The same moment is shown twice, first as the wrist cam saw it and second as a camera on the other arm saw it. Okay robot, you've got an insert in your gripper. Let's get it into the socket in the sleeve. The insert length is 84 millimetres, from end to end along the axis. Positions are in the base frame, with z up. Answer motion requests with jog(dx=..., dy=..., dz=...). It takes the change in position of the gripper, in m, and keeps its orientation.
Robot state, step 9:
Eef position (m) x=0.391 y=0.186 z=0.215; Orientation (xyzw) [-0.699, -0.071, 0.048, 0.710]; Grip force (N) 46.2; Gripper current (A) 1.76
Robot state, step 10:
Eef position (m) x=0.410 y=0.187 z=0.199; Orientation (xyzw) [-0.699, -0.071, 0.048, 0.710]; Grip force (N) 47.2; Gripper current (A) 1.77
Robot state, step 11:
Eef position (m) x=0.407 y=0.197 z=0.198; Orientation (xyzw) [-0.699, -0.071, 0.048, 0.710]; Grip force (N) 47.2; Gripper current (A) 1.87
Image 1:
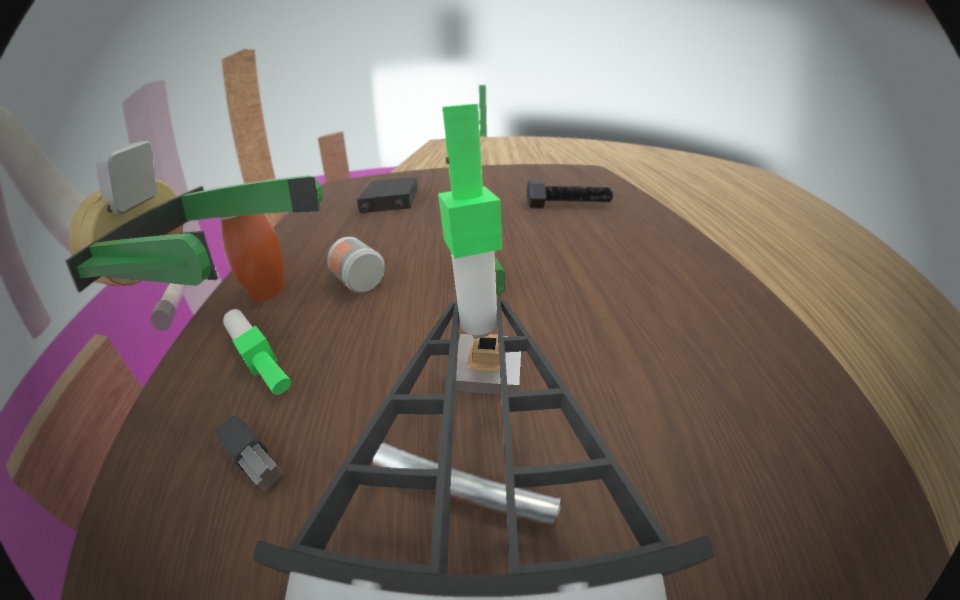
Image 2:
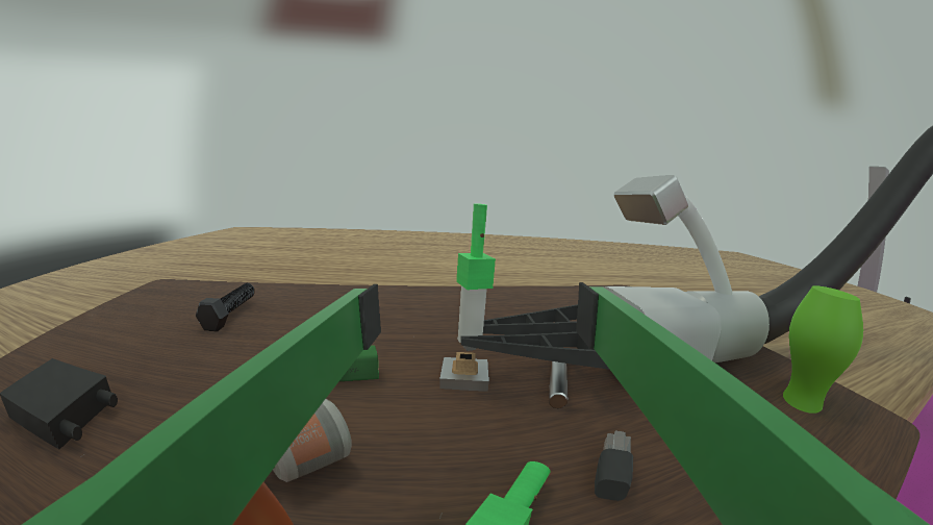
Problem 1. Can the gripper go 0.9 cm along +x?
jog(dx=0.009, dy=0.000, dz=0.000)
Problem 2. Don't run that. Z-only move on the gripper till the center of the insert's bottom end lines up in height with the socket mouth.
jog(dx=0.000, dy=0.000, dz=-0.007)
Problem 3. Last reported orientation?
[-0.699, -0.071, 0.048, 0.710]
